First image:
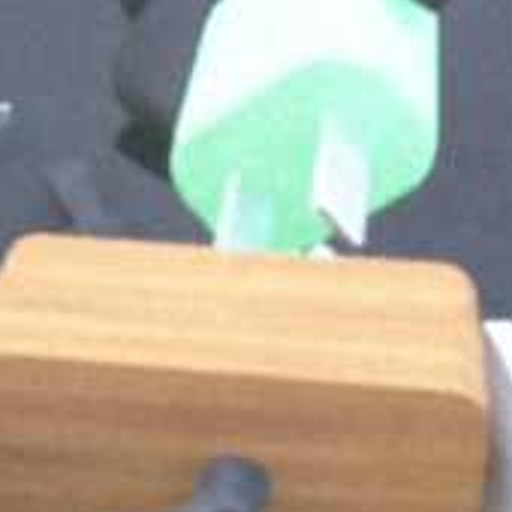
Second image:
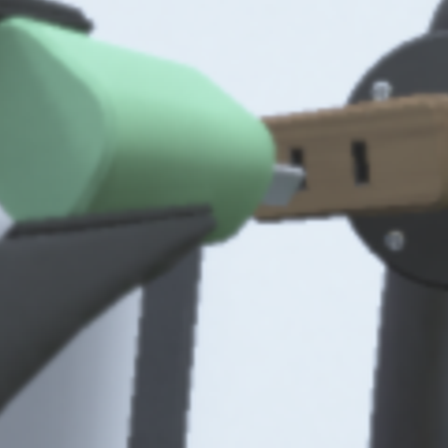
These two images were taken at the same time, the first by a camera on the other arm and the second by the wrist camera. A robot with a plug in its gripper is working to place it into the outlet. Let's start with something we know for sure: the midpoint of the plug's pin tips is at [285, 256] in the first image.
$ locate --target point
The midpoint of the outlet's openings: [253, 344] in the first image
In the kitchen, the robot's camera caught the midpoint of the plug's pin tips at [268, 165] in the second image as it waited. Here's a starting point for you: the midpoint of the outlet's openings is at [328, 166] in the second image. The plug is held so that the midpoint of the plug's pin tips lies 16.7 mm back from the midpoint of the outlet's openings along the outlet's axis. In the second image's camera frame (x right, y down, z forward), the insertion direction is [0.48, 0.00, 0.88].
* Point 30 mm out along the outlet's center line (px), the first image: [272, 204]
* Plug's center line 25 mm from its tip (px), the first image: [303, 133]
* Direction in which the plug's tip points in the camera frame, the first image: [-0.20, 0.55, -0.81]
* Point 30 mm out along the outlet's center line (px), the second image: [232, 170]
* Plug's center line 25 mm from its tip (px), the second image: [170, 149]
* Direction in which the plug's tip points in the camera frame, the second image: [0.50, 0.11, 0.86]
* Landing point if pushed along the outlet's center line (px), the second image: [318, 163]
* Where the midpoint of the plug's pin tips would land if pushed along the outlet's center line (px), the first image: [275, 340]
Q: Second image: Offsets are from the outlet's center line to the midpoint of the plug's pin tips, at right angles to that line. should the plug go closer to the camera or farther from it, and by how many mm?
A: closer to the camera, 2 mm
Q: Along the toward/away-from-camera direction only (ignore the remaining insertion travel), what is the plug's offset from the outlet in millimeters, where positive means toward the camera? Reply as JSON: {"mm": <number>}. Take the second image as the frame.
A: {"mm": -2}
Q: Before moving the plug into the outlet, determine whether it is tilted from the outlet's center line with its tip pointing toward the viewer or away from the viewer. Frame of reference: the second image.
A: Toward
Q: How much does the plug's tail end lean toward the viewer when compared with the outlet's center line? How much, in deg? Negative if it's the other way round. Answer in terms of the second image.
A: -2
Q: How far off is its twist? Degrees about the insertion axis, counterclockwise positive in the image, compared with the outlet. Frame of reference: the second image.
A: -40
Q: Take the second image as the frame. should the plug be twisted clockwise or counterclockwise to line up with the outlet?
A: counterclockwise
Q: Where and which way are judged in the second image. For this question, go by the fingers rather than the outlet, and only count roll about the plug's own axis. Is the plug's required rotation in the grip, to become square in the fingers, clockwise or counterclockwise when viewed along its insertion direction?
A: Clockwise
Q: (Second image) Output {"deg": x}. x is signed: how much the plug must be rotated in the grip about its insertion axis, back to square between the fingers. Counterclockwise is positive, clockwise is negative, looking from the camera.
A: {"deg": -18}
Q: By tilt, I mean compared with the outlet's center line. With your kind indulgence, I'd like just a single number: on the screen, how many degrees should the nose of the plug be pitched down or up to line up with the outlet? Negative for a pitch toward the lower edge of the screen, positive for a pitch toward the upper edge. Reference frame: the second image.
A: +7°
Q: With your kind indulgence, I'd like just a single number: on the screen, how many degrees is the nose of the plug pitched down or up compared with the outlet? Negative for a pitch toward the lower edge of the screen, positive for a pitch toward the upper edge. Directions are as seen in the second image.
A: -7°
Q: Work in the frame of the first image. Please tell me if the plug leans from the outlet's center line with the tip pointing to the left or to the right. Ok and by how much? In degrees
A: 1 degree left
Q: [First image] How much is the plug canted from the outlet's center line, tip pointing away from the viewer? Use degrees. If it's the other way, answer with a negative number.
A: 7
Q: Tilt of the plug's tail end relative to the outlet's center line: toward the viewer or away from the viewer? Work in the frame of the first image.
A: Toward
